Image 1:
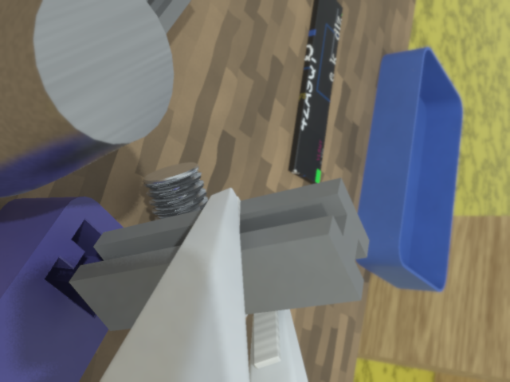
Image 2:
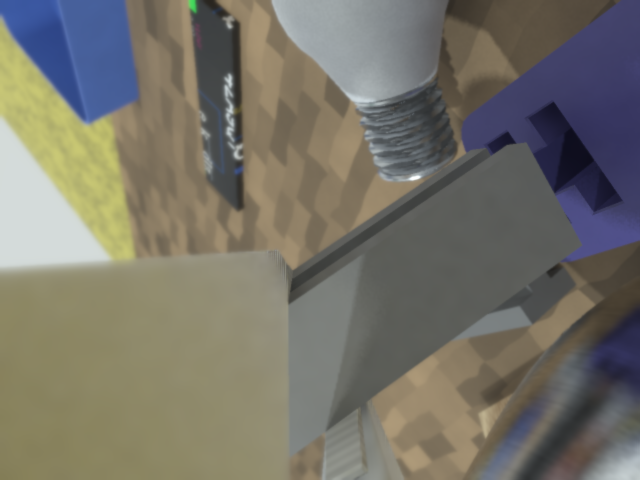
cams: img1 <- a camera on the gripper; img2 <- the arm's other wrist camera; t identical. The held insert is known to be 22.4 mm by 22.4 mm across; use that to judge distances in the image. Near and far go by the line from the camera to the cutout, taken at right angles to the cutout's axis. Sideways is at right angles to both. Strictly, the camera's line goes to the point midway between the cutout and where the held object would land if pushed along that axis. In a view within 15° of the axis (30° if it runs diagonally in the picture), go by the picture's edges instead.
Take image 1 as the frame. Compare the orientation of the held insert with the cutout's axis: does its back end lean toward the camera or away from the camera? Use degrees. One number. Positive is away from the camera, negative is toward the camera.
+8
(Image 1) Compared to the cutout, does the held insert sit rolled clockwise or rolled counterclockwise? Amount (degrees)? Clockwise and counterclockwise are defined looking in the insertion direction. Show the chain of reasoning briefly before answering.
Across its leading end, its midline runs from [86, 255] to [125, 304]
Matched to the cutout, that would run from [84, 261] to [127, 299]
So it's rolled about 11° clockwise
Answer: clockwise, 11°
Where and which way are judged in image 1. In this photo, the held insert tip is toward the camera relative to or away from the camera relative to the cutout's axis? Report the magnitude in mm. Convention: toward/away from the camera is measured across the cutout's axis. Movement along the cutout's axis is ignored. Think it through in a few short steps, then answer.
Image 1: leading end at [106, 280], cutout at [90, 268]
Image 2: leading end at [523, 194], cutout at [548, 171]
Let g be the gap along the axis, d the offset away from image 1's camera, and s the offset downward in image 1
s ≈ 3.3 mm
In image 1 it looks 5.7 mm out along the axis: 0.59 g + 0.81 d - 0.01 s = 5.7
In image 2 it looks 0.5 mm across the axis (down is positive): -0.94 d - 0.34 s = 0.5
Solving: g = 12.1 mm, d = -1.7 mm
Answer: toward, 1.7 mm
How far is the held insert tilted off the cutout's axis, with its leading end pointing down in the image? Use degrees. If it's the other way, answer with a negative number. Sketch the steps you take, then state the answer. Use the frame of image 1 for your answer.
Leading end at [106, 280]
50 mm back along its center line: [240, 257]
If it were straight, that would be at [224, 295]
The difference has a component of 39.8 px up in the image
At about 3.68 px/mm, that's 39.8 / 3.68 = 10.8 mm
Its back end leans asin(10.8 / 50) = 12° that way, so its leading end points down in the image
Answer: +12
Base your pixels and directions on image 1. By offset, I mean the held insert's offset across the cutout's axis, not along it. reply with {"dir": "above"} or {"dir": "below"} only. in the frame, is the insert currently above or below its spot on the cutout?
{"dir": "below"}
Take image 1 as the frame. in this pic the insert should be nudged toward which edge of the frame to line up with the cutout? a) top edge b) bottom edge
a
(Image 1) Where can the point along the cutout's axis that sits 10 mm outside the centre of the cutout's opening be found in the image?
[108, 270]
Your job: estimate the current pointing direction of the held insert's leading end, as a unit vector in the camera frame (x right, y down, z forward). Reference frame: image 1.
[-0.87, 0.21, 0.45]
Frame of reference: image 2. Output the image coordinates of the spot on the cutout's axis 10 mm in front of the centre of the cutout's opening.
[518, 195]
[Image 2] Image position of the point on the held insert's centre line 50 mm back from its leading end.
[318, 337]
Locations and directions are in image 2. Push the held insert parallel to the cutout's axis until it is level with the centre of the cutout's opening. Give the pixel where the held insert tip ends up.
[560, 165]
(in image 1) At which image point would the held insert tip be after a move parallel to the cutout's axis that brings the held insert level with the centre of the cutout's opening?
[84, 278]
